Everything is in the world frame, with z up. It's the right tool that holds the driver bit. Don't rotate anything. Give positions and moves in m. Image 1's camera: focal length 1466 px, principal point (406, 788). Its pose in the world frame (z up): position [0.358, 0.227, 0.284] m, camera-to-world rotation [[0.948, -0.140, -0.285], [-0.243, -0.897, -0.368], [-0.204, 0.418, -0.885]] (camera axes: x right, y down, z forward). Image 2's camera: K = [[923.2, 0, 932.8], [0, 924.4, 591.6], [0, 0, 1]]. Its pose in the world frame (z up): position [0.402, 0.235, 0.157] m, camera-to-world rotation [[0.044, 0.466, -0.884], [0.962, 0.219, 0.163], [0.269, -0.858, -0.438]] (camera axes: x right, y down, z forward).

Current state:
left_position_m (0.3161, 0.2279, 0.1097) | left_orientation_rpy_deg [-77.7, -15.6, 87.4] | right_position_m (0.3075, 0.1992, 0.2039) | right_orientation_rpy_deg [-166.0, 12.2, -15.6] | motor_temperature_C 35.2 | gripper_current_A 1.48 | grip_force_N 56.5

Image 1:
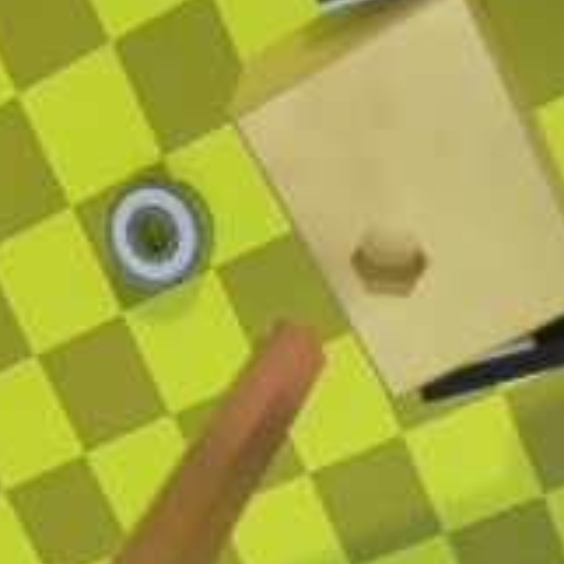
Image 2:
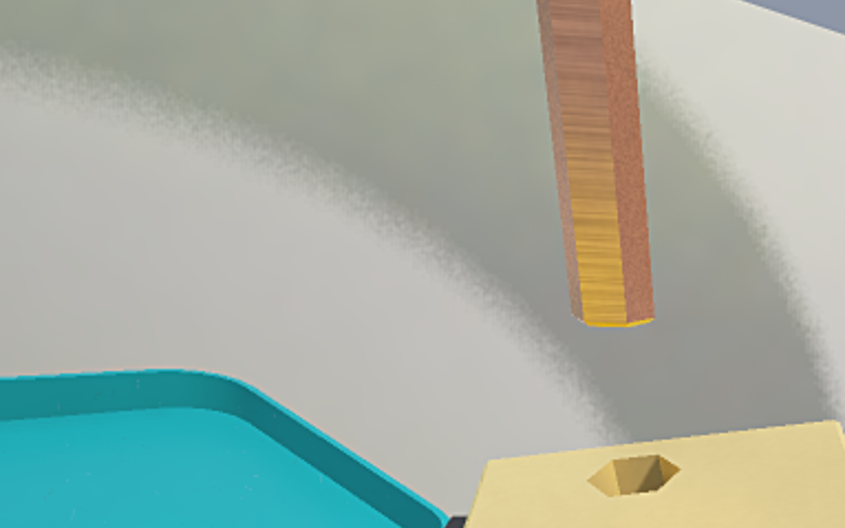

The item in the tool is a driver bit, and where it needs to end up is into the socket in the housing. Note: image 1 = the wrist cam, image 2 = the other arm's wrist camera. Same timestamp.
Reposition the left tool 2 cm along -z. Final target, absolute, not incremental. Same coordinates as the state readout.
(0.3161, 0.2279, 0.0897)

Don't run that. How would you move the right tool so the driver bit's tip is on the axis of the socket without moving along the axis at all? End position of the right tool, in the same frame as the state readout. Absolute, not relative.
(0.3185, 0.2017, 0.2031)
